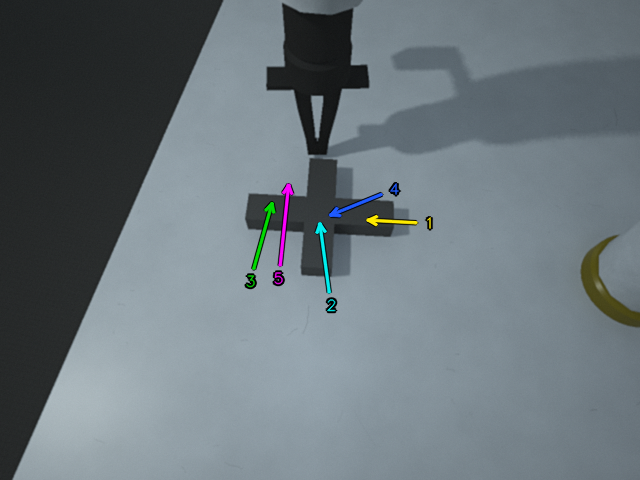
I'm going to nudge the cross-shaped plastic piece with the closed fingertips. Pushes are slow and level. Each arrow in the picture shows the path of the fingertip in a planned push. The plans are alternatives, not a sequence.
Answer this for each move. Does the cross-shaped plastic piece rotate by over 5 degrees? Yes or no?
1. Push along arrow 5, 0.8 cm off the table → Yes
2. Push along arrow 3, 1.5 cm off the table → Yes
